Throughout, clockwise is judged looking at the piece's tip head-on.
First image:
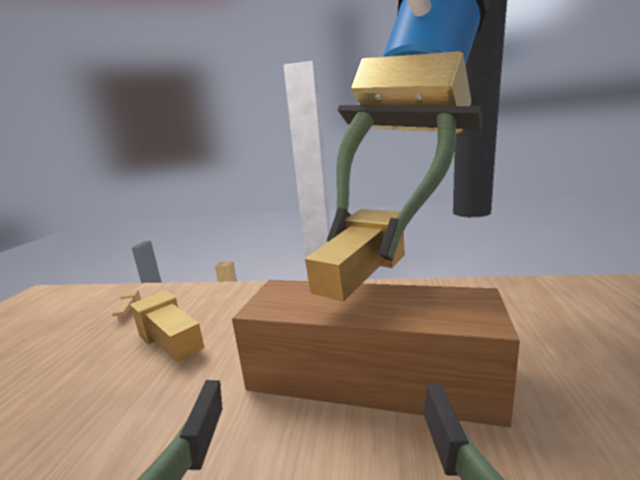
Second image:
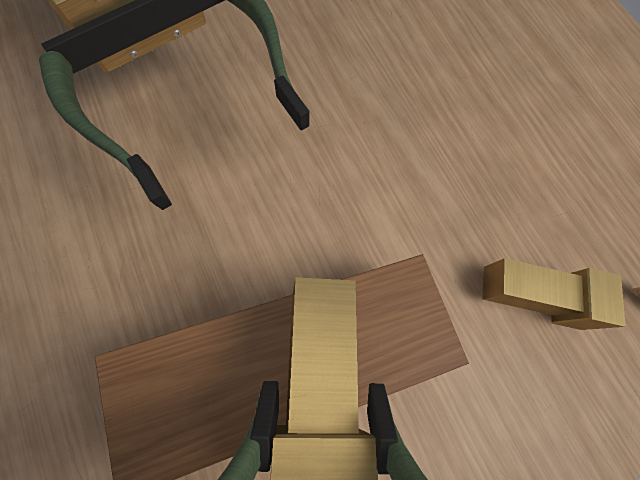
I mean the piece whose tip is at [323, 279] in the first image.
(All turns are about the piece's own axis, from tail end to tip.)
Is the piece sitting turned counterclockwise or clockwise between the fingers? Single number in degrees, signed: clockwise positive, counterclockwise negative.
-6

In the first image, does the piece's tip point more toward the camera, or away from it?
Toward
